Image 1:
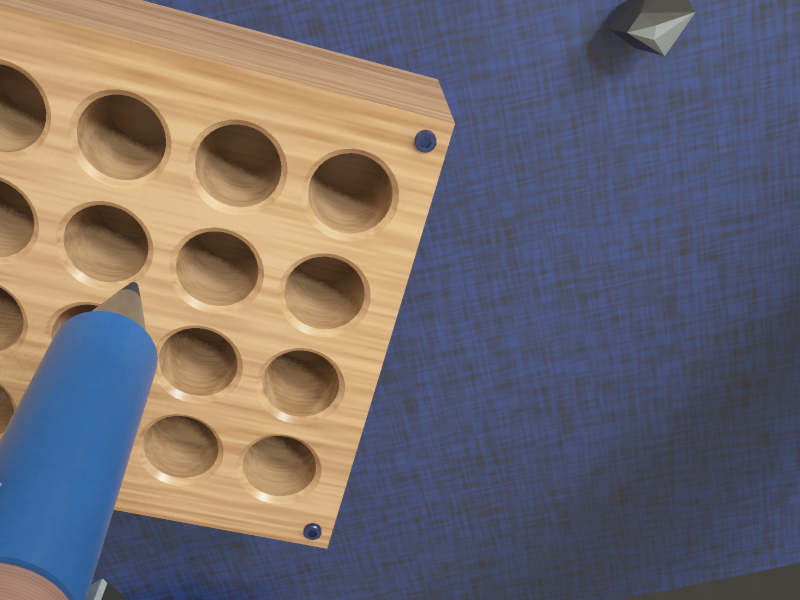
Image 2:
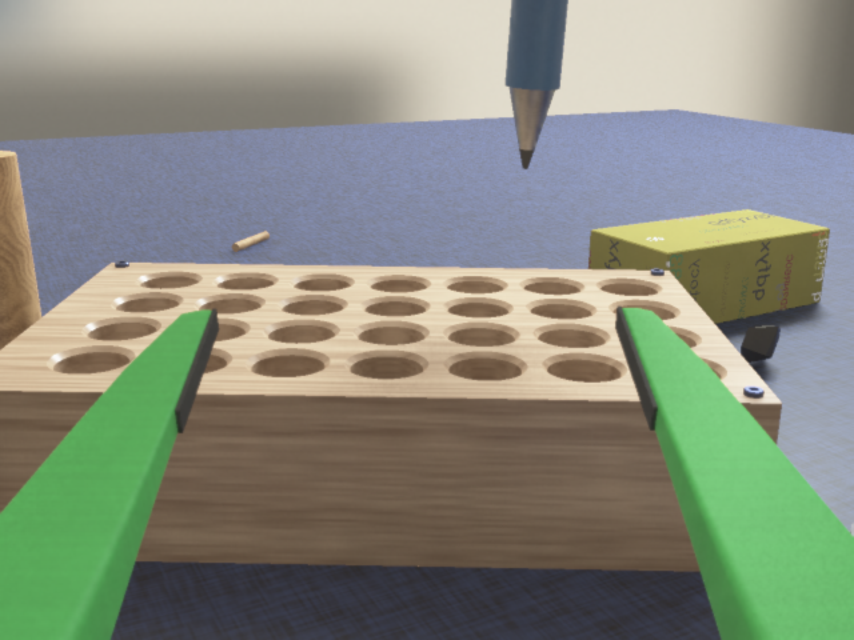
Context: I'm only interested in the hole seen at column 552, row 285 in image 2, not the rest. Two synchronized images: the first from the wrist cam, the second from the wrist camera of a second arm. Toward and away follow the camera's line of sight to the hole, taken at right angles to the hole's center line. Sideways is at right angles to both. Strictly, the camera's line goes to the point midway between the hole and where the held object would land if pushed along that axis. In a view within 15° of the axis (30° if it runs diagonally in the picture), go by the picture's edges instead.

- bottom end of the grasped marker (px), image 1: [133, 285]
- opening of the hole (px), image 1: [237, 168]
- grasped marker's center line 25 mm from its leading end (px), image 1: [106, 353]
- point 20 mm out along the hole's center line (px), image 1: [226, 196]
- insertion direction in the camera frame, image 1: [-0.04, -0.43, 0.90]
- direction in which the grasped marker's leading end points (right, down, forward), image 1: [-0.07, -0.47, 0.88]
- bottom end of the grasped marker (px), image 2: [525, 168]
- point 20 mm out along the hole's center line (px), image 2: [555, 229]
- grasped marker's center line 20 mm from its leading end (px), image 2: [530, 105]
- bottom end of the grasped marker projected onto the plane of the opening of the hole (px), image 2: [519, 296]
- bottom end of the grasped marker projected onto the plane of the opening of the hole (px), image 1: [174, 209]

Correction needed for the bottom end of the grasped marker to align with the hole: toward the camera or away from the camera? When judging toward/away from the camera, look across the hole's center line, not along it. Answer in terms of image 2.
away

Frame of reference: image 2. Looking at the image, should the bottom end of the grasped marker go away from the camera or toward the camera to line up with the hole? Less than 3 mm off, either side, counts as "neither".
away

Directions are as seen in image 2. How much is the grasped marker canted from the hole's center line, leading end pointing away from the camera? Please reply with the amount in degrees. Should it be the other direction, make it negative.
2

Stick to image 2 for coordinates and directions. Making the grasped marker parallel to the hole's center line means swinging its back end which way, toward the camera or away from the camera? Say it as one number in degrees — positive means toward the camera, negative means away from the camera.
-2

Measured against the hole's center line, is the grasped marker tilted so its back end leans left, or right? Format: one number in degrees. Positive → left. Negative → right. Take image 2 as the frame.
-3

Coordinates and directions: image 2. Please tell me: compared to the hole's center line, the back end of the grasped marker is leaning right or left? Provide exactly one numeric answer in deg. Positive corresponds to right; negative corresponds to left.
3
